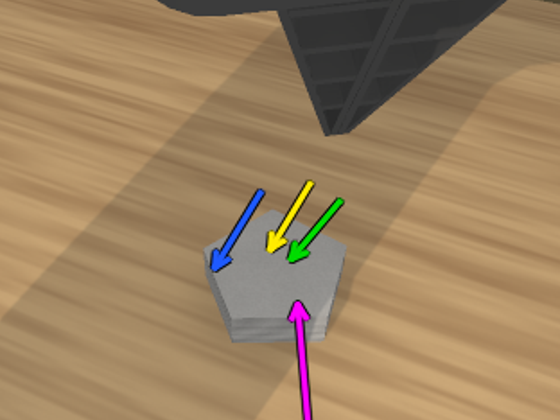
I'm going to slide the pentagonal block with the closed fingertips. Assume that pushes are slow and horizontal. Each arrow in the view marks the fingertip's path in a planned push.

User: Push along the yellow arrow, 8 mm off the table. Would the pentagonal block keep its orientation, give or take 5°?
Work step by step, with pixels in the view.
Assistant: The push goes from (310, 183) to (270, 249).
In the view, it goes mostly down.
The center of mass is at (275, 278).
The push's line passes left of the center of mass.
Pushing down, left of the center of mass, turns it counterclockwise.
Answer: No.
